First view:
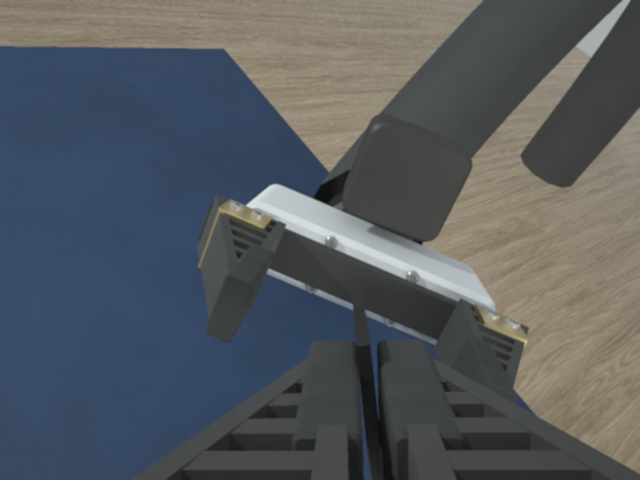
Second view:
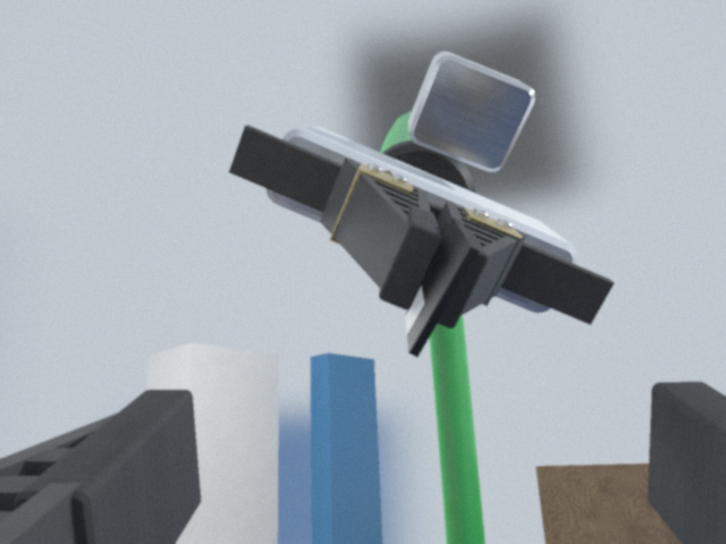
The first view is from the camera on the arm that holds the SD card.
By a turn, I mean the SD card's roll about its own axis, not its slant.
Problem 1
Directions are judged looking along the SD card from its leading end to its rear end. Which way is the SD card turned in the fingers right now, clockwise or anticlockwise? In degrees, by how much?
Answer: Clockwise, 4.4 degrees

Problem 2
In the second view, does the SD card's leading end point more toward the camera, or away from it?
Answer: Toward

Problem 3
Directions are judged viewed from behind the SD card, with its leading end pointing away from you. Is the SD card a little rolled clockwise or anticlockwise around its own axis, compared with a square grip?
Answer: Anticlockwise

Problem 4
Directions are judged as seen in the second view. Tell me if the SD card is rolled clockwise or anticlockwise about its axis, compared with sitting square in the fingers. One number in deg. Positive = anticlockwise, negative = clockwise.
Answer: -4.4
